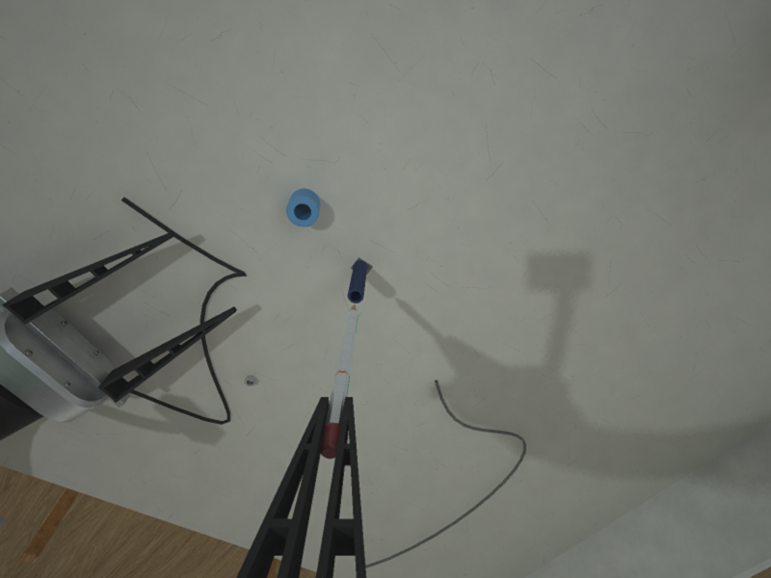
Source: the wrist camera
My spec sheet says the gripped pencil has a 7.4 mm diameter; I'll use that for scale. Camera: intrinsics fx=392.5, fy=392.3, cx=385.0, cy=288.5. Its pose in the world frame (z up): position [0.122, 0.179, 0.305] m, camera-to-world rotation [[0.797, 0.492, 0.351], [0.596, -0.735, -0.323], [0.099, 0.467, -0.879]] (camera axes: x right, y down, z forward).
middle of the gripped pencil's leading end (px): x=354, y=304
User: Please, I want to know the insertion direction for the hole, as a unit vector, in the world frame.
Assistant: [0.12, 0.00, -0.99]
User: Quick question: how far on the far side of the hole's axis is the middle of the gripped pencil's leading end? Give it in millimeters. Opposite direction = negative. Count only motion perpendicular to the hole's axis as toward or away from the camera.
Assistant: 0.1
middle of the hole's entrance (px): x=355, y=296
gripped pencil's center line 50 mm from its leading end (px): x=347, y=342
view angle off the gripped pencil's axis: 26 deg
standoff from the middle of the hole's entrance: 12.5 mm
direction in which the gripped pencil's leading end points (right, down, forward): [0.00, -0.40, 0.92]
